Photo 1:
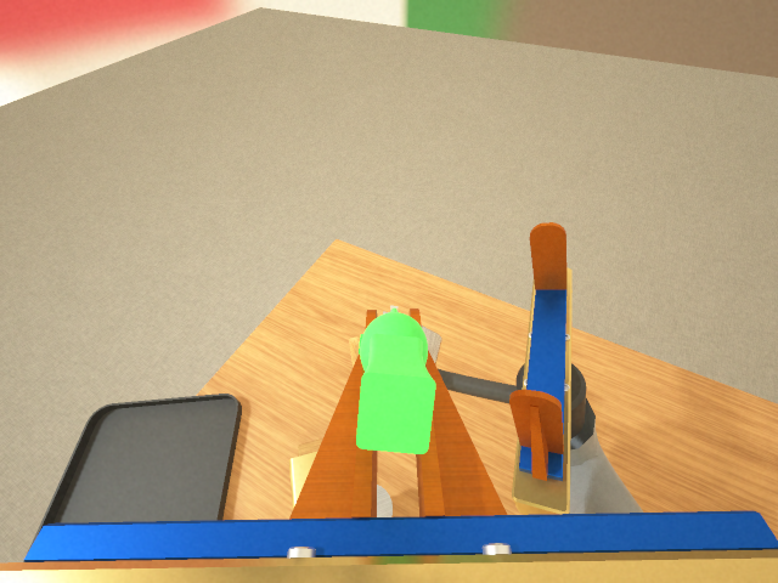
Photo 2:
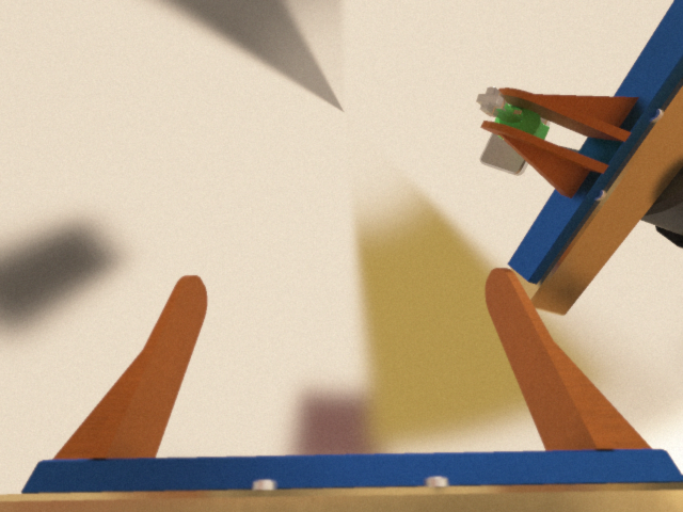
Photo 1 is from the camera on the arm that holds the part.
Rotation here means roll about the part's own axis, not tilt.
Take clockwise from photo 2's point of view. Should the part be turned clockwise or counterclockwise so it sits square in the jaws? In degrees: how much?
Clockwise, 7 degrees
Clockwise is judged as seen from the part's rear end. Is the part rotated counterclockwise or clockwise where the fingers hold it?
Clockwise
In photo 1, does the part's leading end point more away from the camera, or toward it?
Away
